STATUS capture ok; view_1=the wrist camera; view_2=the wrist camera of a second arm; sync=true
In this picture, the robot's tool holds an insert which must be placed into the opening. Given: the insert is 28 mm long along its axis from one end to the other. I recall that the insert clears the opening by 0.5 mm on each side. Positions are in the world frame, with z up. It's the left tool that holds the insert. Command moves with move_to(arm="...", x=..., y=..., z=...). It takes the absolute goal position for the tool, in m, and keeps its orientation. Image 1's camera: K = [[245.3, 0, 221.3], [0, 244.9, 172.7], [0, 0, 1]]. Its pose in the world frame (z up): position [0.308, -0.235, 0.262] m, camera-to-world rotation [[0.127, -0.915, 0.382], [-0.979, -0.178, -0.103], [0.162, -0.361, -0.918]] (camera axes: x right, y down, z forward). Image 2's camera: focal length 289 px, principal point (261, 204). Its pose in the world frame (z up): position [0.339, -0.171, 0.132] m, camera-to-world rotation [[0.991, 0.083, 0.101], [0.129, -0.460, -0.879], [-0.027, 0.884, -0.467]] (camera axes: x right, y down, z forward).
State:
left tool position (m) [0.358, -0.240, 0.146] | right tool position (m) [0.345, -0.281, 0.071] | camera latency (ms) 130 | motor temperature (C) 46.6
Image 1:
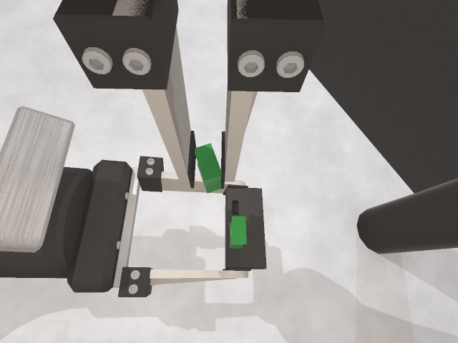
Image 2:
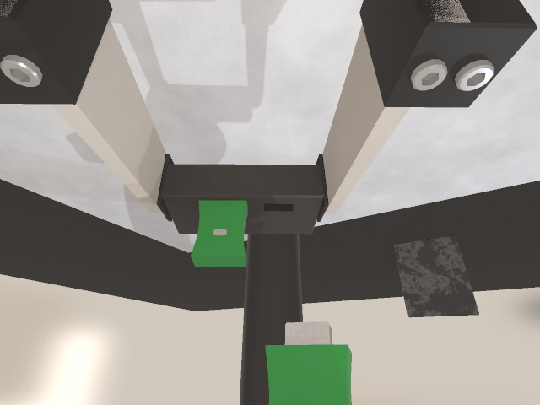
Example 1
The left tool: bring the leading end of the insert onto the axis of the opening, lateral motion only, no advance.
move_to(arm="left", x=0.356, y=-0.259, z=0.149)
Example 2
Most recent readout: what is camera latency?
130 ms
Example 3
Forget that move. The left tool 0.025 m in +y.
move_to(arm="left", x=0.358, y=-0.215, z=0.146)
